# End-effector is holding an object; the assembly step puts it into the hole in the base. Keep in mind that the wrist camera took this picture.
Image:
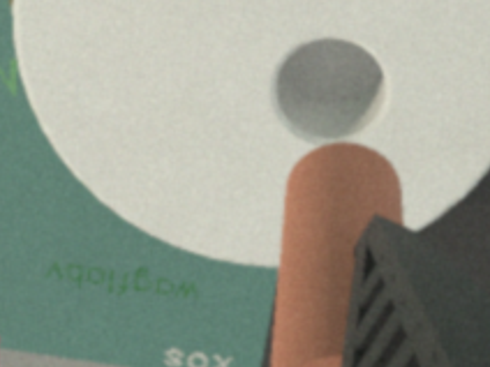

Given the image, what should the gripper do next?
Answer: Shift the object 0.24 cm to the left. Then push it straight in.
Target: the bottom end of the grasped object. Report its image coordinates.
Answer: [343, 193]
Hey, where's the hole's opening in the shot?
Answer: [330, 92]
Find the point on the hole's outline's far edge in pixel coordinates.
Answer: [330, 141]
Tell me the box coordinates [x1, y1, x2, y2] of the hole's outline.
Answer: [276, 41, 385, 141]
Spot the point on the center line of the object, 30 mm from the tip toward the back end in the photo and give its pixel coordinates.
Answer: [343, 298]
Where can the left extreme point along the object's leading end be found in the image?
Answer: [285, 193]
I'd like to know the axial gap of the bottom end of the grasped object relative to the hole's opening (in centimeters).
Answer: 3.72 cm
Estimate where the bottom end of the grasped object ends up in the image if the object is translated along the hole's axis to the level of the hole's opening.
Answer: [343, 94]
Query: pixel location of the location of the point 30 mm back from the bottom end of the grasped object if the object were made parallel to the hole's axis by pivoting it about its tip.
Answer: [343, 298]
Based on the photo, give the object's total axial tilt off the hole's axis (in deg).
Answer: 0°
